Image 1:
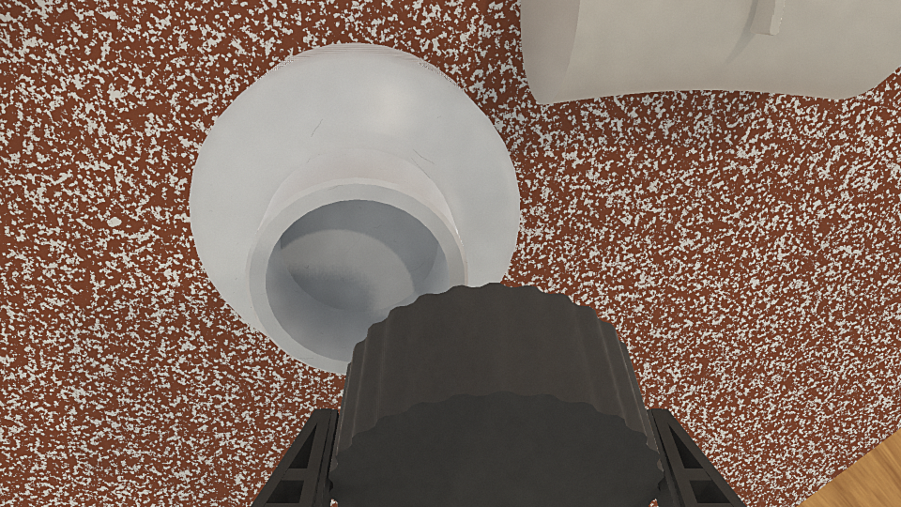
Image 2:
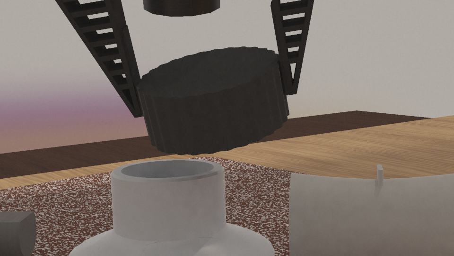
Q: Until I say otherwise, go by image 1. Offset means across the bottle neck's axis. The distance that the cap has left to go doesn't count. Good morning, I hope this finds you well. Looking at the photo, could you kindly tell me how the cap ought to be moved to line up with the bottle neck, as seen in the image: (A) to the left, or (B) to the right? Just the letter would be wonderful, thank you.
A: A
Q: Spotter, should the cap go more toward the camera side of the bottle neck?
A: Yes
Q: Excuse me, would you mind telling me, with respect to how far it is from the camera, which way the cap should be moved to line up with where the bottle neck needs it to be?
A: Nearer the camera
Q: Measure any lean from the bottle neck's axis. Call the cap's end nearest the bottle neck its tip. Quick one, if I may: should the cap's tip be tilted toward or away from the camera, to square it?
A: Away
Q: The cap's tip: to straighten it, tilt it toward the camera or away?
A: Away, by 14°.
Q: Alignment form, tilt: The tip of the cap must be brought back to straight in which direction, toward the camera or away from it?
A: The tip must be brought back 14° away from the camera.
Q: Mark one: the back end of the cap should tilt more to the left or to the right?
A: right
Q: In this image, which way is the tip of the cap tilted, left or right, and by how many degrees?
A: Right, 9 degrees
